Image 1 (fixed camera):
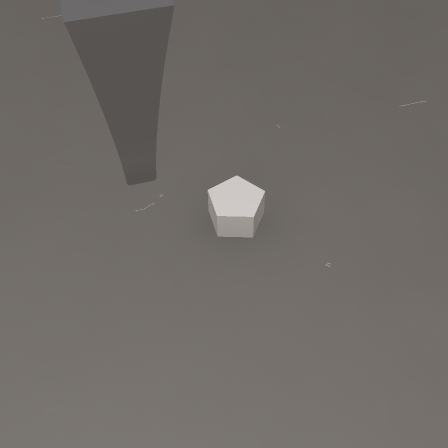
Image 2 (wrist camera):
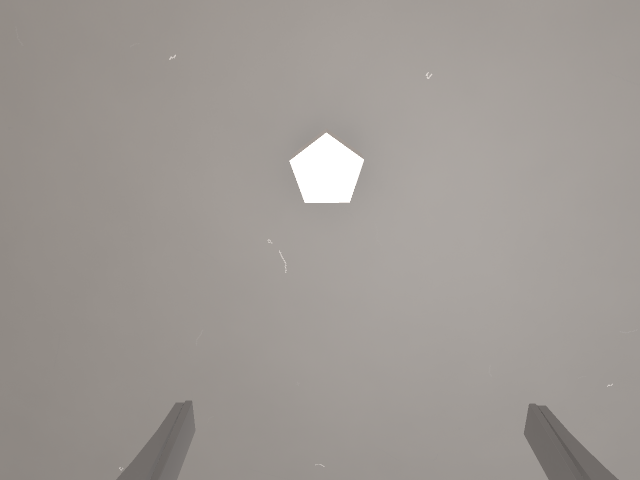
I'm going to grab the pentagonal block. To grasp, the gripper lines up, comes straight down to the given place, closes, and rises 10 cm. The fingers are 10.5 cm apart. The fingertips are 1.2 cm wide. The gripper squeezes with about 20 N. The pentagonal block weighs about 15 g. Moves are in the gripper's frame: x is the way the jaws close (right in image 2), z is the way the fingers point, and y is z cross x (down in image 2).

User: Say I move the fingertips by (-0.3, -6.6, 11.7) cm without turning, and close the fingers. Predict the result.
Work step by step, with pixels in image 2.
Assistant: Open fingertips: (239, 152) and (446, 151)
Their height above the table: 0.2 cm
Way in: clear.
The fingers overlap it by 1.7 cm from their tips.
Width at the pads: 3.5 cm
Once gripped, the pads press on it head-on.
Weight: about 15 g
Center of mass: (326, 168), 0.7 cm horizontally from the middle of where it's gripped
The pads can hold that.
Answer: It's held firmly, and lifts cleanly.

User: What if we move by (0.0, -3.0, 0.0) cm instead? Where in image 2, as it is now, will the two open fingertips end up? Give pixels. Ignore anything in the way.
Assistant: (184, 331) and (540, 333)

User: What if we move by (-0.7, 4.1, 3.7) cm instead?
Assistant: (211, 434) and (460, 437)

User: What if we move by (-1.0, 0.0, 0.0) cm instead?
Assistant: (163, 414) and (493, 418)

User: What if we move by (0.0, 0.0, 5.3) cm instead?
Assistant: (228, 329) and (475, 330)

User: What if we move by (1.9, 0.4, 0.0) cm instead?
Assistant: (253, 424) and (583, 428)

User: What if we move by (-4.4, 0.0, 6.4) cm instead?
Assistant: (135, 316) and (368, 318)

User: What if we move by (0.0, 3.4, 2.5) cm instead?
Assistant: (219, 441) and (487, 444)

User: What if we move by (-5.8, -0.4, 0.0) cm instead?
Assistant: (10, 403) and (340, 406)
